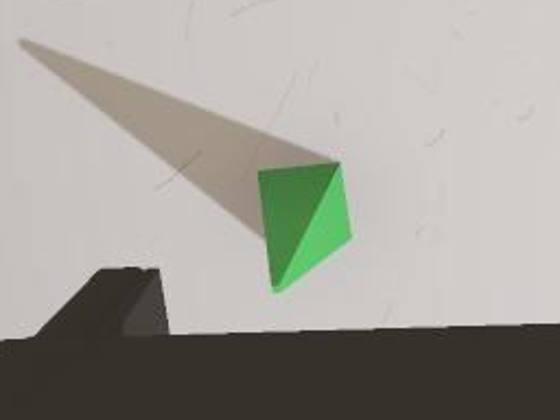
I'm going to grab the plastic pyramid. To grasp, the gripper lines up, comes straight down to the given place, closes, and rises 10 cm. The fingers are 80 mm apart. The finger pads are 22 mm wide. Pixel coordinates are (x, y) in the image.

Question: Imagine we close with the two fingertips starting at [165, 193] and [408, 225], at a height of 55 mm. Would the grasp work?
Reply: No.
